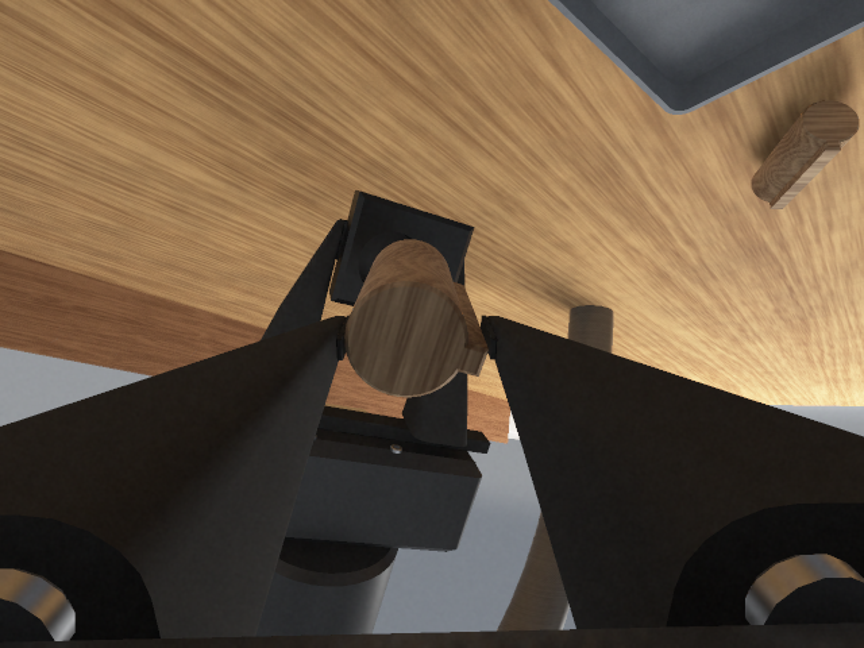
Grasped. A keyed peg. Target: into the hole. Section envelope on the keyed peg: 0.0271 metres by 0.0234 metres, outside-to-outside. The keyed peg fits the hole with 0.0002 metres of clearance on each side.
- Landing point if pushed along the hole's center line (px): (392, 261)
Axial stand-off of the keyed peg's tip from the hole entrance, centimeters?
Unclear when looking along the axis: about 2.90 to 4.70 cm. A look from the side would help.
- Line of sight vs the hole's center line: 13°
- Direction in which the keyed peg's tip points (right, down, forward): [-0.03, -0.32, 0.95]
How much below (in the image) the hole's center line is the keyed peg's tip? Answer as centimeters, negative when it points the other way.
-0.12
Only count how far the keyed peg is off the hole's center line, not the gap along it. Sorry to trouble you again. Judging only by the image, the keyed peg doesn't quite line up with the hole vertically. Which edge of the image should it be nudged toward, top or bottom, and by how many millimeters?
Bottom, 1.2 mm
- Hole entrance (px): (391, 265)
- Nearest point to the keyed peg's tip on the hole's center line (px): (409, 283)
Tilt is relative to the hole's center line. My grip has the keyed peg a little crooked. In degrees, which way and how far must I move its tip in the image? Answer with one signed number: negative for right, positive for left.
12°
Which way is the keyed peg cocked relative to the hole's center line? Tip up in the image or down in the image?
Up
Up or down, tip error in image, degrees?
Up 2°
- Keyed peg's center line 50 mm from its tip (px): (407, 338)
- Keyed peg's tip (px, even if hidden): (410, 279)
